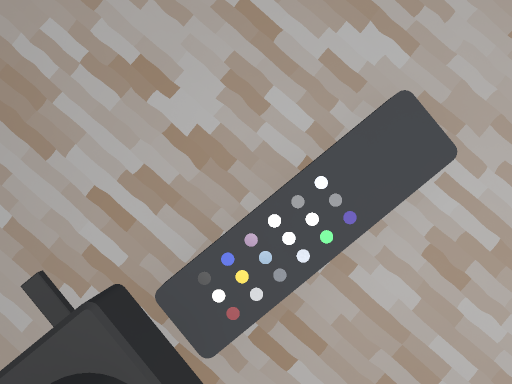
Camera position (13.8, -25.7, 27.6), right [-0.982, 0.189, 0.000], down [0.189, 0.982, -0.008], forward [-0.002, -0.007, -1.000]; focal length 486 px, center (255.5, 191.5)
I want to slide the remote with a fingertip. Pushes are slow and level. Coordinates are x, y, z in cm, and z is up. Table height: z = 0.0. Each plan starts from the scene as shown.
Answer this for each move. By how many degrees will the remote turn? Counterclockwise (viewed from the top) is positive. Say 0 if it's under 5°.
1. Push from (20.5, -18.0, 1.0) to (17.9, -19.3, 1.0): 0
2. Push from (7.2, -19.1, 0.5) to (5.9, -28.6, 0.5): 25
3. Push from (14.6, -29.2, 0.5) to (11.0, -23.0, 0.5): 0
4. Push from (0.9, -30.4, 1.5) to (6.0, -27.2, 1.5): 0
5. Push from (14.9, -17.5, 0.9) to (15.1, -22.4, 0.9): -21
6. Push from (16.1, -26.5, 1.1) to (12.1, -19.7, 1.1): 38
